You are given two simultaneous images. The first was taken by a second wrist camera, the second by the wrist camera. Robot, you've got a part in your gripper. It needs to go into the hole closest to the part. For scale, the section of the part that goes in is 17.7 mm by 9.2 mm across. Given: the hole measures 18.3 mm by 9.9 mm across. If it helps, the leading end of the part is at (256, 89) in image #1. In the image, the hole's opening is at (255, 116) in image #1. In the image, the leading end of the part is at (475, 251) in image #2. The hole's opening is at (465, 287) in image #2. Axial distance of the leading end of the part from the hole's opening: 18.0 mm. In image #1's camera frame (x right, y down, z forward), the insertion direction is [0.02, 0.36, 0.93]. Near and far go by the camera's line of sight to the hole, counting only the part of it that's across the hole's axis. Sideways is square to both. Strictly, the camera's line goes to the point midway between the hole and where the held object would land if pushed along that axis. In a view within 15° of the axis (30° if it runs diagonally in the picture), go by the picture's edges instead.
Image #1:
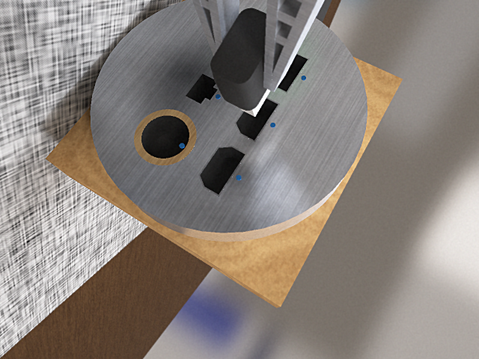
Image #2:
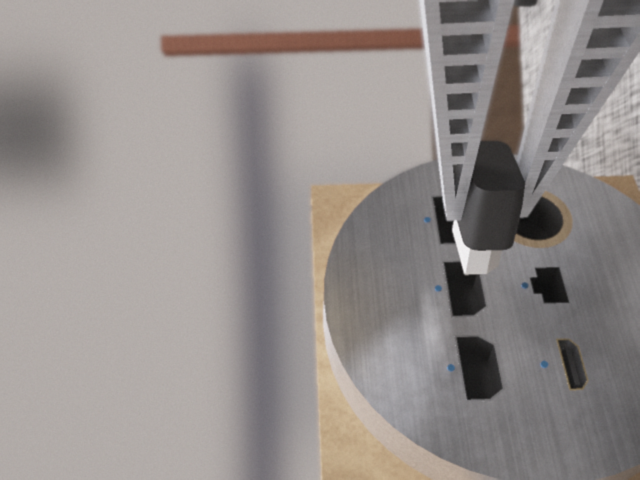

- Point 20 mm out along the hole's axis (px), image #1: (256, 85)
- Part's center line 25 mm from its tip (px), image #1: (246, 51)
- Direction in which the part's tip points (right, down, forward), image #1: [0.14, 0.18, 0.97]
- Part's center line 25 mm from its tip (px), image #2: (490, 175)
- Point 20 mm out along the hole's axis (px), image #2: (477, 247)
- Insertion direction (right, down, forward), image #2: [0.01, 0.59, 0.80]
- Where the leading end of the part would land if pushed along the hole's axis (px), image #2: (465, 288)
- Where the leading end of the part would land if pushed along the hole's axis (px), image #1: (255, 116)
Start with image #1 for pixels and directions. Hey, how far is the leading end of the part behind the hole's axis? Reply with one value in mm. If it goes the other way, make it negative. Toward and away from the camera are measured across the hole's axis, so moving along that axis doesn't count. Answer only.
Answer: +0.1
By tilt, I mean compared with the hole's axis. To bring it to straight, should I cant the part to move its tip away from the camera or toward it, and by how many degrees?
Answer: Tip toward the camera, 10.7°
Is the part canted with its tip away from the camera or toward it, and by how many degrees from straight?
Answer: Tip away from the camera, 10.7°
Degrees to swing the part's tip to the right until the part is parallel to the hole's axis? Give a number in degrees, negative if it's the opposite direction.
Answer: -6.9
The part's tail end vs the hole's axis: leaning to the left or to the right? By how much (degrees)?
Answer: Left, 6.9°
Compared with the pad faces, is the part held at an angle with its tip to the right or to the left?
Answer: Right
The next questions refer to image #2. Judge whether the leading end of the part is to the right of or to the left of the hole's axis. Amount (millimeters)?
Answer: 0.0 mm
